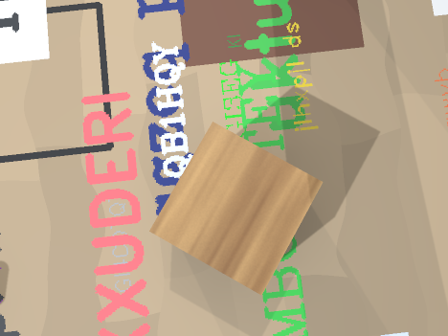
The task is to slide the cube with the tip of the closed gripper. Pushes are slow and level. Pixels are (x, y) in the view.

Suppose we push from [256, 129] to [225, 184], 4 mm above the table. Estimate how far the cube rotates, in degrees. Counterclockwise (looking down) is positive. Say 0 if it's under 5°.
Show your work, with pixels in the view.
In the view, it goes mostly down.
The center of mass is at [237, 209].
The push's line passes left of the center of mass.
Pushing down, left of the center of mass, turns it counterclockwise.
Answer: 17
